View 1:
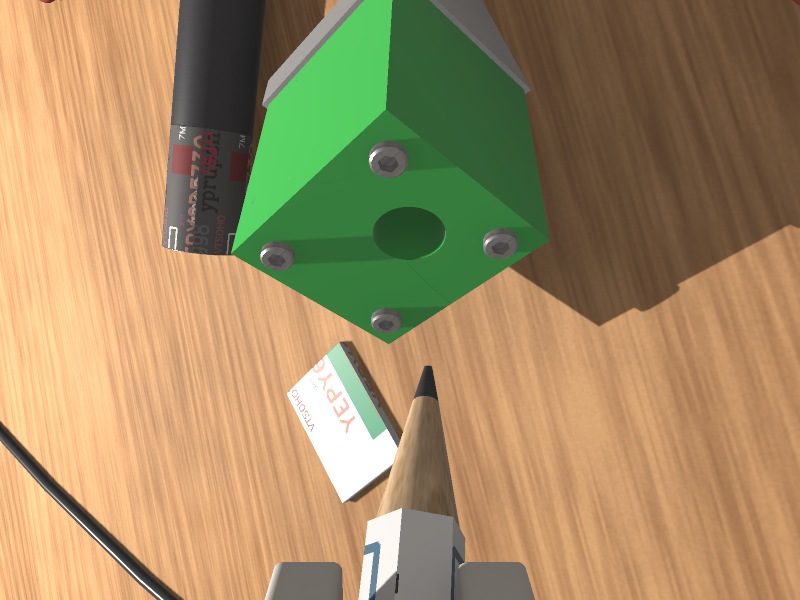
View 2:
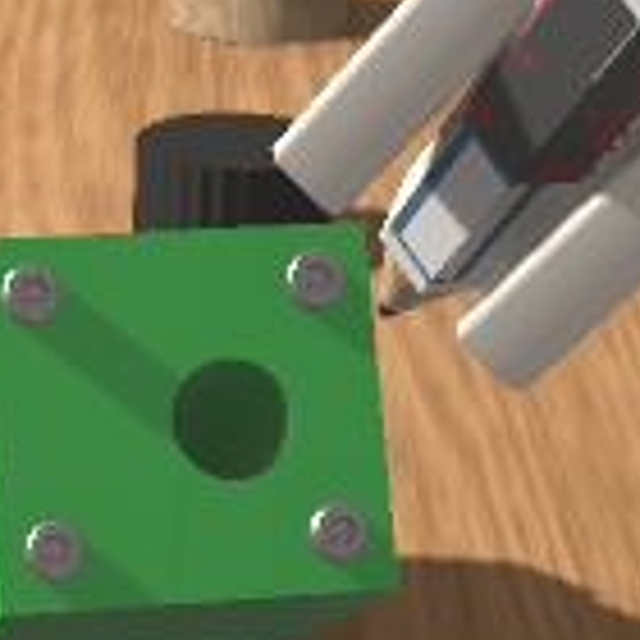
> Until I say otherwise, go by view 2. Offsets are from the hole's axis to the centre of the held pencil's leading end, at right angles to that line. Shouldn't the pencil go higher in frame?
No

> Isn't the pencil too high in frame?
Yes

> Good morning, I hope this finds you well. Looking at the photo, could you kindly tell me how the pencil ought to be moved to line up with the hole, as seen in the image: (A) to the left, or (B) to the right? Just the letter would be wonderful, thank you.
A

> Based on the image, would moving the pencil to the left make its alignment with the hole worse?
No

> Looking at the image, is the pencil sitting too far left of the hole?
No

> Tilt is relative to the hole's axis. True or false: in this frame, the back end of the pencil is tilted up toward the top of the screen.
True

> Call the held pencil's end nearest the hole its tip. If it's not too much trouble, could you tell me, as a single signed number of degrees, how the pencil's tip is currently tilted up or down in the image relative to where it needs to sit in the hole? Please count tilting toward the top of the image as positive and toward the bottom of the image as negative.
-2°

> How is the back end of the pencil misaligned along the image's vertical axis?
Tilted up

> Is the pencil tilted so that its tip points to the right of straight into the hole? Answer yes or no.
yes
